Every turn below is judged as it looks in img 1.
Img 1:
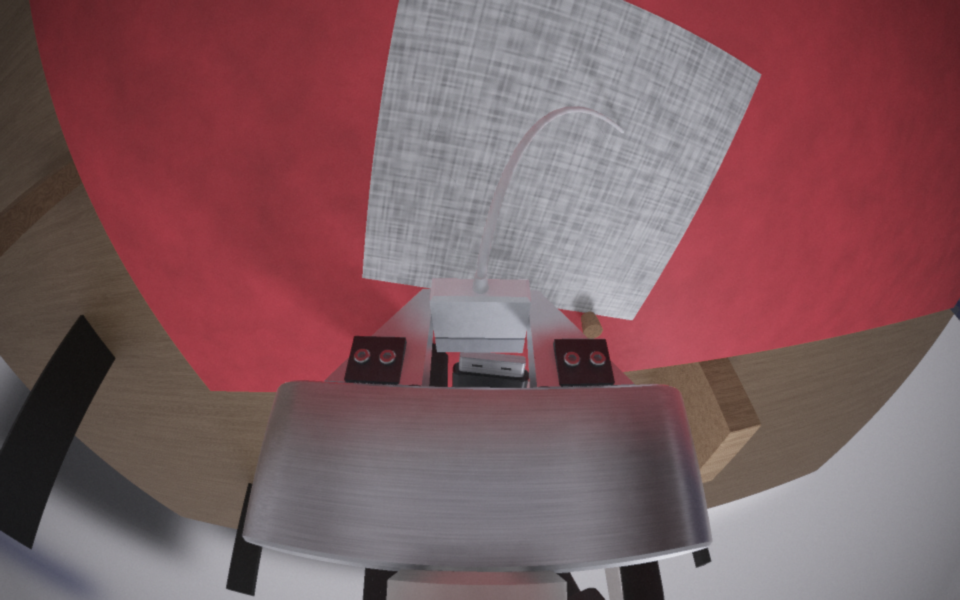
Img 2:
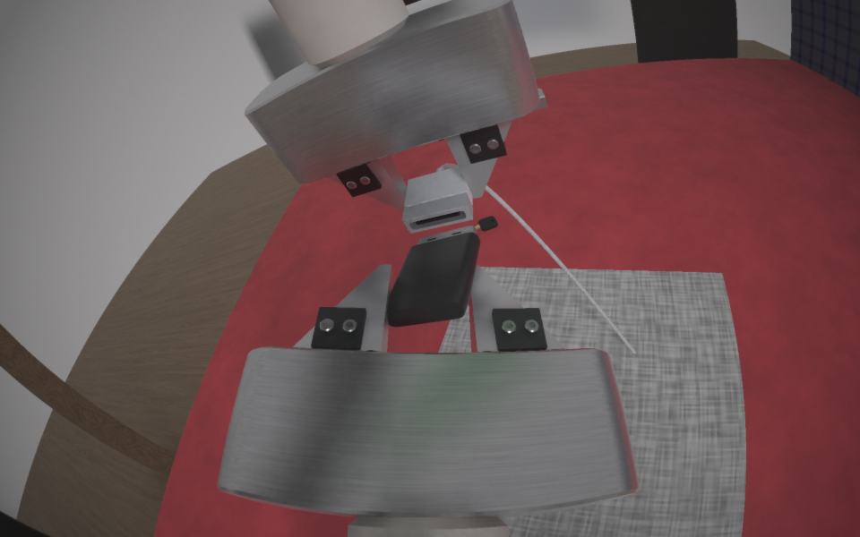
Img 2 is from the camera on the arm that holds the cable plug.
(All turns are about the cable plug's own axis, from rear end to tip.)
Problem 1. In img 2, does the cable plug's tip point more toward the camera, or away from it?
Away

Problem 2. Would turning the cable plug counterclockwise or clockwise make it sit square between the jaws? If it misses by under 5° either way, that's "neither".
Counterclockwise

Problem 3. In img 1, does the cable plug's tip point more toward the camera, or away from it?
Toward
